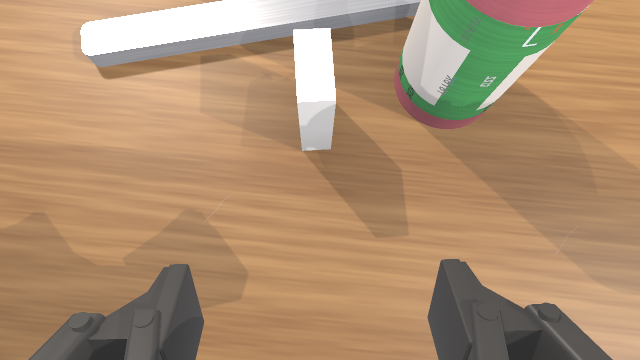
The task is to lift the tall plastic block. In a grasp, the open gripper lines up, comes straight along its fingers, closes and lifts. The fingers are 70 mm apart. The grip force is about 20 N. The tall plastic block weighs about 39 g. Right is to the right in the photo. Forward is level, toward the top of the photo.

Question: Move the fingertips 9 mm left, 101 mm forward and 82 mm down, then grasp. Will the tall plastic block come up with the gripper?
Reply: Yes.

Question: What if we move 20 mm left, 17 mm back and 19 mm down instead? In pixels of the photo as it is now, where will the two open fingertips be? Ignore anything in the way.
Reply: (148, 346) and (360, 342)

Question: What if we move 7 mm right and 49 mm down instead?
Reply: (246, 291) and (417, 288)

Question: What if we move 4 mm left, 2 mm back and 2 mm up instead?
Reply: (179, 303) and (420, 298)

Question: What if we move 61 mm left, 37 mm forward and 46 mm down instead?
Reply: (89, 201) and (255, 198)

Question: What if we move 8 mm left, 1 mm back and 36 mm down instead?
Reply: (201, 294) and (386, 290)

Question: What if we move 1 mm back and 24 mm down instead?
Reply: (215, 294) and (415, 290)

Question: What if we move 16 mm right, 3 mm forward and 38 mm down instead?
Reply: (265, 284) and (446, 281)

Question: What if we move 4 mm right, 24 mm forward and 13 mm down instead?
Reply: (224, 219) and (429, 216)
